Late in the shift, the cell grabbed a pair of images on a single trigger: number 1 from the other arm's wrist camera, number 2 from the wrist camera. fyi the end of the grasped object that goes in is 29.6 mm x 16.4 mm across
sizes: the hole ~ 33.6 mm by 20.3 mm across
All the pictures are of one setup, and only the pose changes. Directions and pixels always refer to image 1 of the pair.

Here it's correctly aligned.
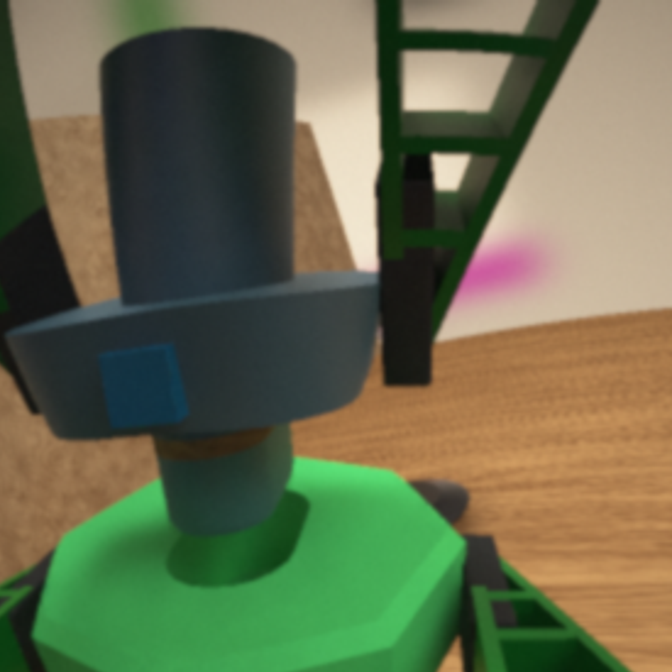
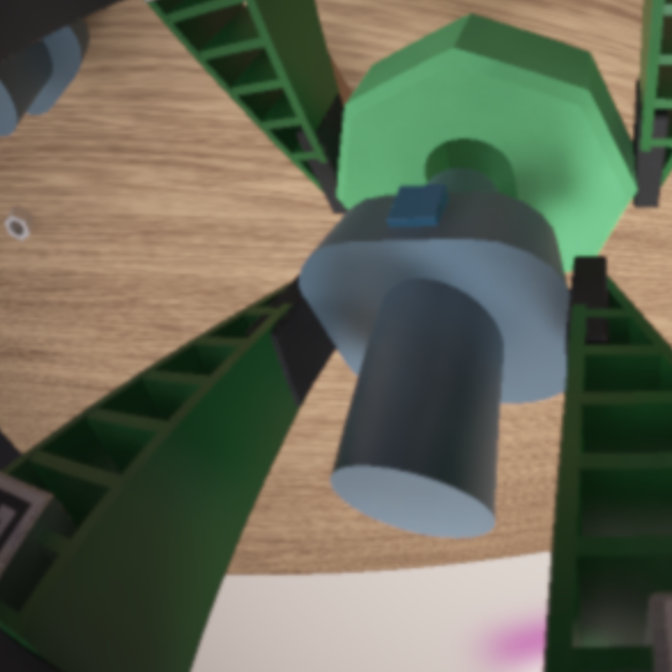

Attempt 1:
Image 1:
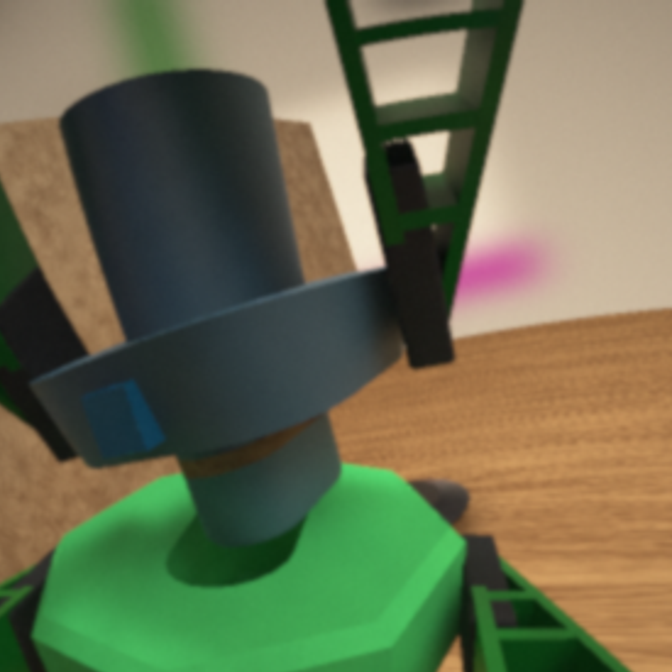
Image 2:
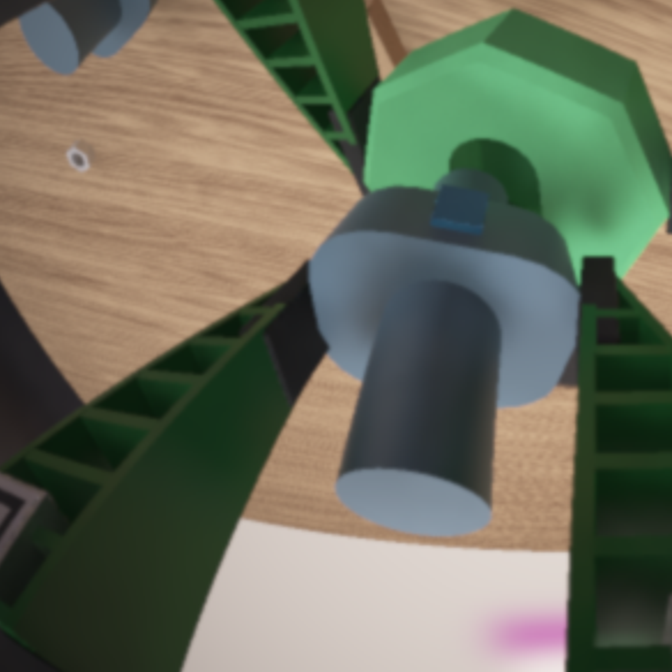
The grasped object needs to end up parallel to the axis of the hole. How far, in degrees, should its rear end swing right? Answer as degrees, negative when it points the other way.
10
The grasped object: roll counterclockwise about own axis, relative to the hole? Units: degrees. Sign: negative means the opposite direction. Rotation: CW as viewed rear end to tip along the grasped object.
-17
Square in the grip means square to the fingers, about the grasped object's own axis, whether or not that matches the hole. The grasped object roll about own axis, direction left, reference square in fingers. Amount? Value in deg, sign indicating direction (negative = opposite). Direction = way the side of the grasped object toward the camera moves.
17
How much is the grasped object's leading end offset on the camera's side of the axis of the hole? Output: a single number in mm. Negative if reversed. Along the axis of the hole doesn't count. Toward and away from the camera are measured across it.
-1

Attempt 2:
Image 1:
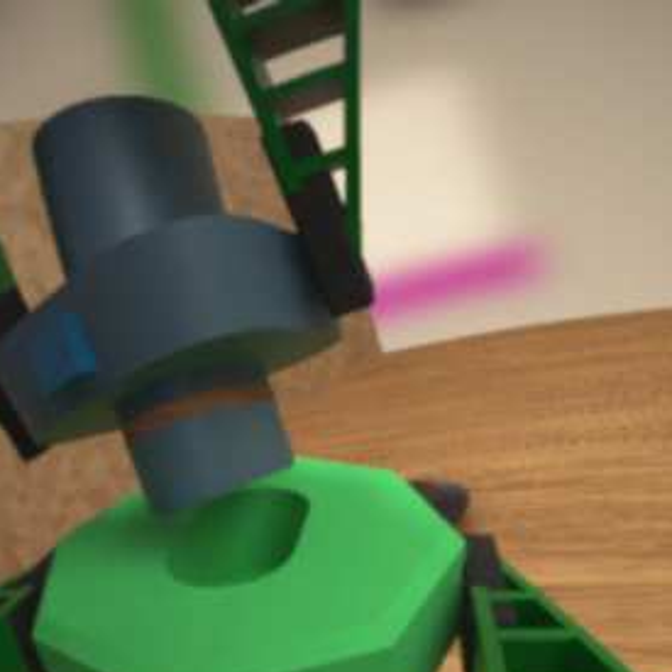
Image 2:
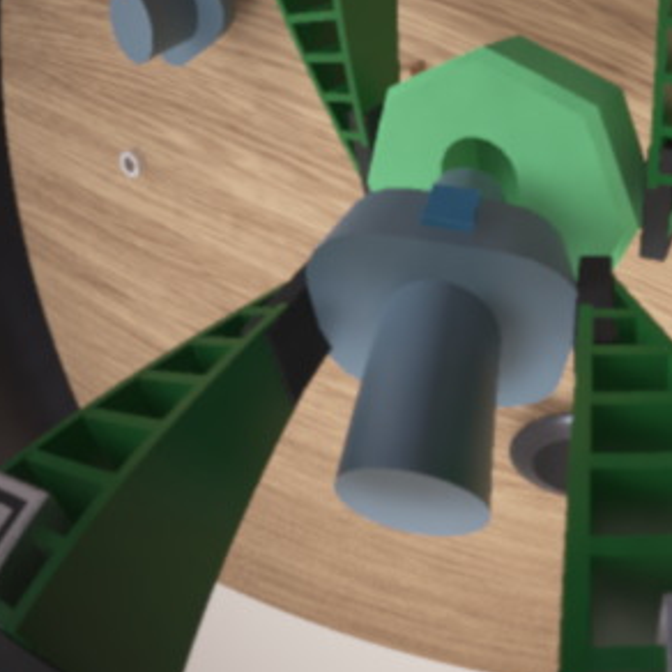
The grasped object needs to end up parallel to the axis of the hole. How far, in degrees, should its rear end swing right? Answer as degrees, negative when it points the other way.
11
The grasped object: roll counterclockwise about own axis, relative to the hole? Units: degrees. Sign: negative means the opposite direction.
-14
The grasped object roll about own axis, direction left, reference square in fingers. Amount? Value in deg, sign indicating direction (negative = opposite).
14
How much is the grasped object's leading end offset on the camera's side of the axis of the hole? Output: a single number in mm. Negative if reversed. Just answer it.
0

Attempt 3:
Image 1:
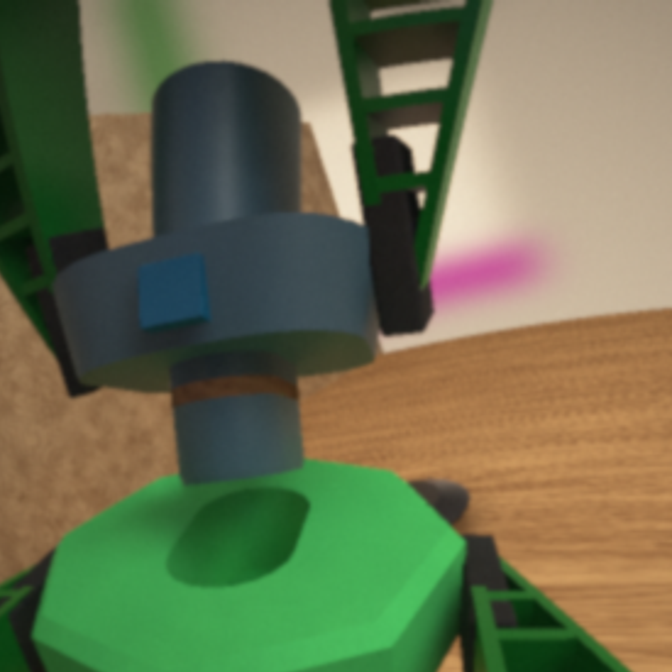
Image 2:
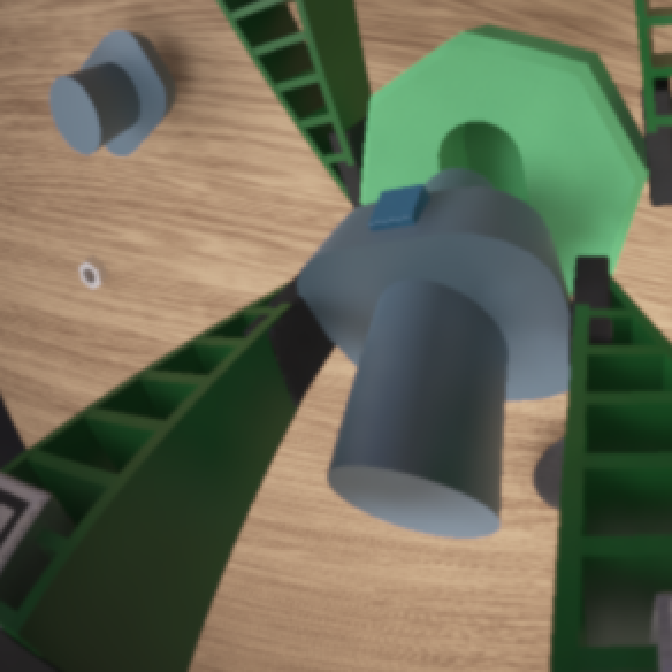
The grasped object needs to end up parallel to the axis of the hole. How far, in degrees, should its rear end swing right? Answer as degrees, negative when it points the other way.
-2
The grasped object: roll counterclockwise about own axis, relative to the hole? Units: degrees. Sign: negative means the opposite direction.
1
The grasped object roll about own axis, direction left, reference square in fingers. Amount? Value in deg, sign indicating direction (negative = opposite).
-9
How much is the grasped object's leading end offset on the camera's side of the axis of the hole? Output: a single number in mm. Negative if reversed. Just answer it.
-2

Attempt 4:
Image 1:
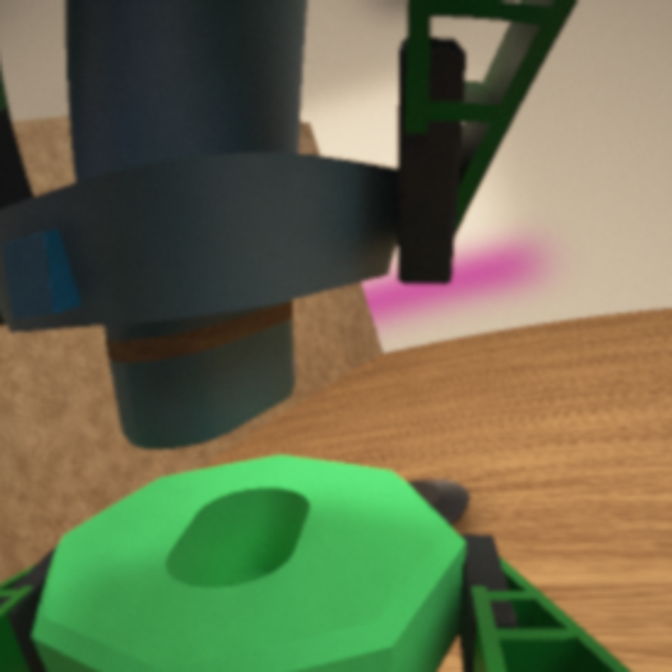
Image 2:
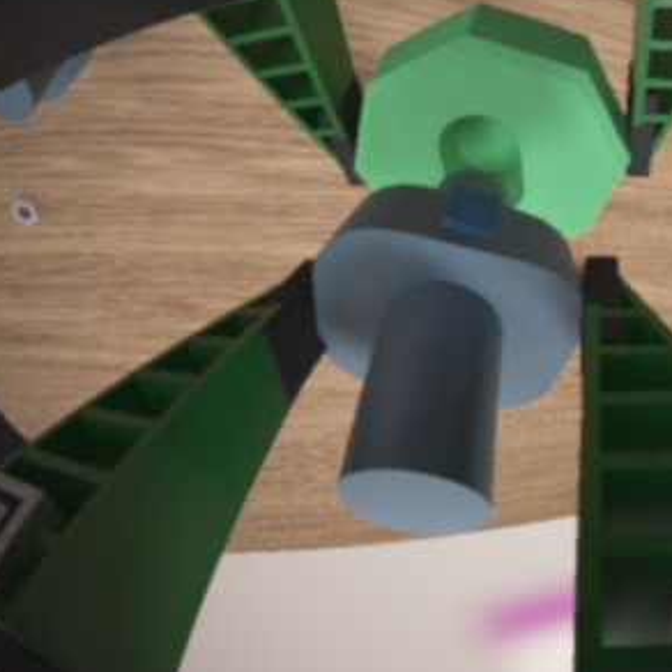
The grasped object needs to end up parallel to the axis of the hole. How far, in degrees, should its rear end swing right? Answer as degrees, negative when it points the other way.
0
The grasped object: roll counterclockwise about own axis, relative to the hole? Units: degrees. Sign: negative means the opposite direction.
-21
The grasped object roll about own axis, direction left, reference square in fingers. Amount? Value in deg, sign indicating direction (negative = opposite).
21
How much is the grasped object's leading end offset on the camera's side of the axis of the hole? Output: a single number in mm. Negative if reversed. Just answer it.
4

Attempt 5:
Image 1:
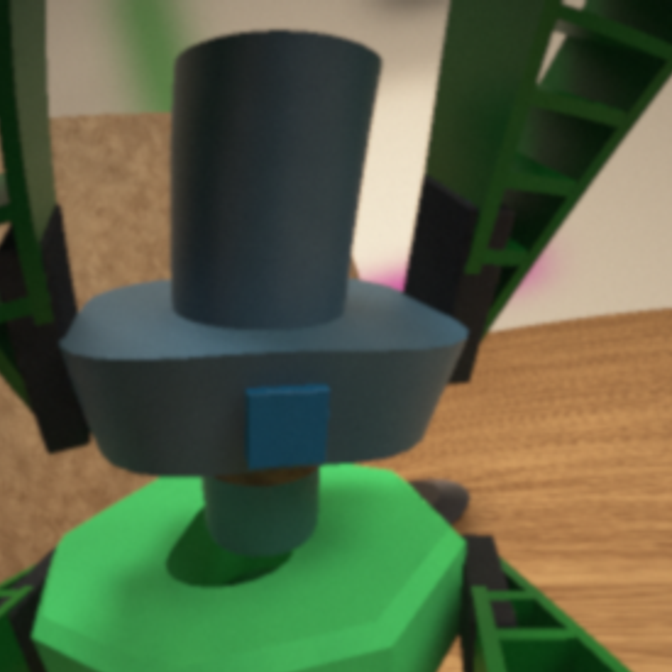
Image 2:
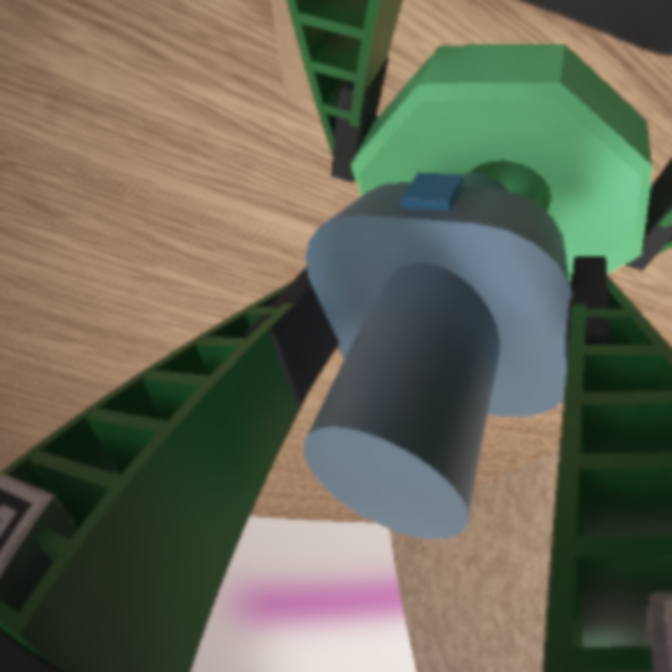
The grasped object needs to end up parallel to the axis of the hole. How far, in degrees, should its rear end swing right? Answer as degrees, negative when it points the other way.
-5
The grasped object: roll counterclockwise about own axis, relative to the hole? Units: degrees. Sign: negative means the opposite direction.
22
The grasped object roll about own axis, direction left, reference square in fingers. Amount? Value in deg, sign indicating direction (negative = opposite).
3
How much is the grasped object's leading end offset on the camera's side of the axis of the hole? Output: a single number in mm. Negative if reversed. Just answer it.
1
